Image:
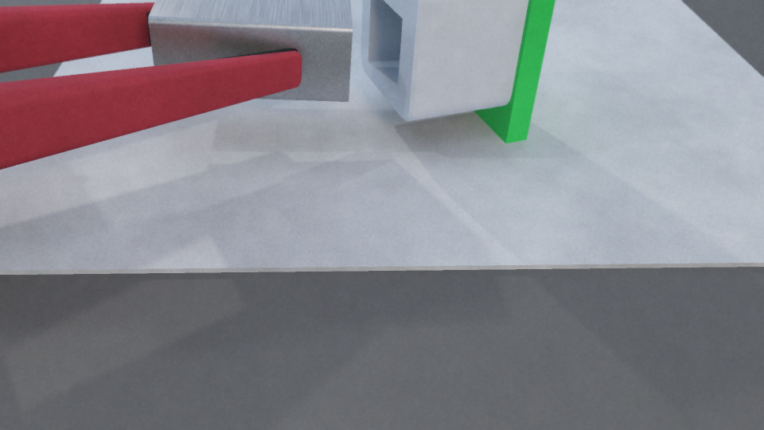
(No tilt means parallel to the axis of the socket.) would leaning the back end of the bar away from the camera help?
no
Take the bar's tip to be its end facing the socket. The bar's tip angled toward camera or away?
toward
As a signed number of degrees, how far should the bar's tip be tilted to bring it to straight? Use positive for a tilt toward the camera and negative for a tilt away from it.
-16°
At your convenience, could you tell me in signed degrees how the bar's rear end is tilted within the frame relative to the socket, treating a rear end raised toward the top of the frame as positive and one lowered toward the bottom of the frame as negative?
+9°
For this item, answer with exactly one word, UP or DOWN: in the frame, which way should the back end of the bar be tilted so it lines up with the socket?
DOWN
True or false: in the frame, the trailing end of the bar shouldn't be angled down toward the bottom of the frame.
False
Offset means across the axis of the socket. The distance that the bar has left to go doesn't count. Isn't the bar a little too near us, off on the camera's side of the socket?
Yes
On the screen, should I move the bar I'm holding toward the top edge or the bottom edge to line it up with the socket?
top
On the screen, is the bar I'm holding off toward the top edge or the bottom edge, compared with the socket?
bottom
